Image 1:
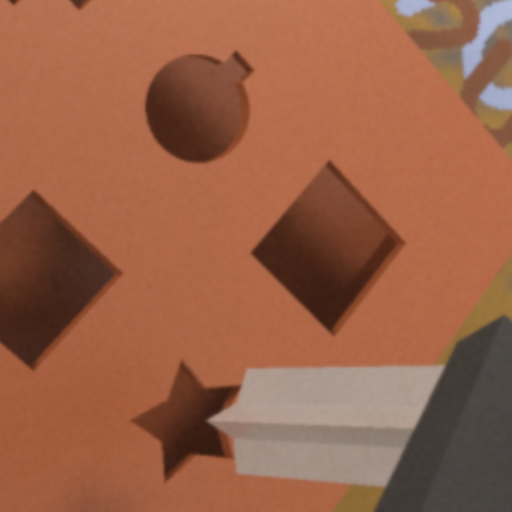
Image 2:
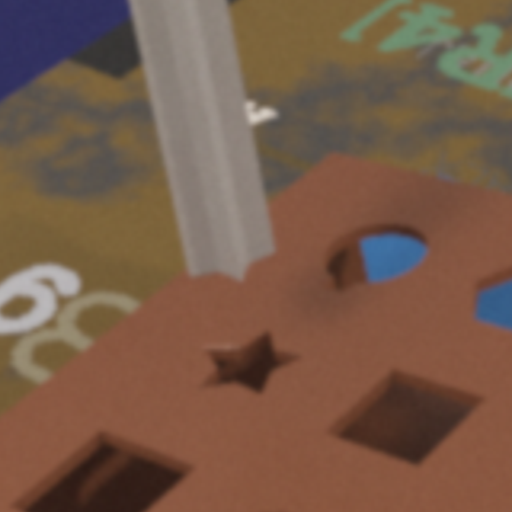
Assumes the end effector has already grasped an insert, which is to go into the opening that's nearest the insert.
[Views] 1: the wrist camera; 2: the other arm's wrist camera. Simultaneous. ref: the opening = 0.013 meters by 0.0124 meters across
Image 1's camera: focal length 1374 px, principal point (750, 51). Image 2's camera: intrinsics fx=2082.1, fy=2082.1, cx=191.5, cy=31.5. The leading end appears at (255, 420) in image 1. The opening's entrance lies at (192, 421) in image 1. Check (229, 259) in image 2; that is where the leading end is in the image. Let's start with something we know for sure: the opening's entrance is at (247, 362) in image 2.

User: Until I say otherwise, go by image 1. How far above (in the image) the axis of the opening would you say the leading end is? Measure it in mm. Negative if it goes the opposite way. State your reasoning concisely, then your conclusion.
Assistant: Leading end at (255, 420), opening at (192, 421)
Gap along the axis ≈ 15.1 mm
Pushed straight in, it lands at (183, 414)
Its miss has a component of 6.5 px up in the image
Scale that way ≈ 9.49 px/mm
Offset = 6.5 / 9.49 = 0.7 mm
Answer: 0.7
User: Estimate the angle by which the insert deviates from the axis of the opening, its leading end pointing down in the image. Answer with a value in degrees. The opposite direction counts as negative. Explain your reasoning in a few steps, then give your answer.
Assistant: Leading end at (255, 420)
20 mm back along its center line: (361, 424)
If it were straight, that would be at (367, 429)
The difference has a component of 5.0 px up in the image
At about 11.13 px/mm, that's 5.0 / 11.13 = 0.4 mm
Its rear end leans asin(0.4 / 20) = 1° that way, so its leading end points down in the image
Answer: 1
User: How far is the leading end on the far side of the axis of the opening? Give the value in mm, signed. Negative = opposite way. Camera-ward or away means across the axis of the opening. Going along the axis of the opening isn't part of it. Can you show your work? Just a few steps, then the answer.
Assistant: Image 1: leading end at (255, 420), opening at (192, 421)
Image 2: leading end at (229, 259), opening at (247, 362)
Let g be the gap along the axis, d the offset away from image 1's camera, and s the offset downward in image 1
s ≈ -0.7 mm
In image 1 it looks 6.1 mm out along the axis: 0.47 g + 0.88 d = 6.1
In image 2 it looks 12.0 mm out along the axis: 0.83 g + 0.16 d + 0.54 s = 12.0
Solving: g = 15.1 mm, d = -1.2 mm
Answer: -1.2
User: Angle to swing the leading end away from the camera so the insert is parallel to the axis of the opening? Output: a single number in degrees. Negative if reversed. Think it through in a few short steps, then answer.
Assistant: If it were straight, the insert would be seen about 30° from end-on
It's seen about 28° from end-on
Its rear end leans 30 - 28 = 2° closer to the camera, so its leading end points farther from the camera
Answer: -2
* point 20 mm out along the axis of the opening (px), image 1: (289, 430)
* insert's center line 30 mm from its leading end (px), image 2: (183, 34)
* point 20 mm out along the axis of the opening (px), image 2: (212, 221)
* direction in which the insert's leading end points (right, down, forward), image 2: [0.18, 0.88, 0.45]
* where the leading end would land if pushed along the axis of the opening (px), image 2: (255, 365)
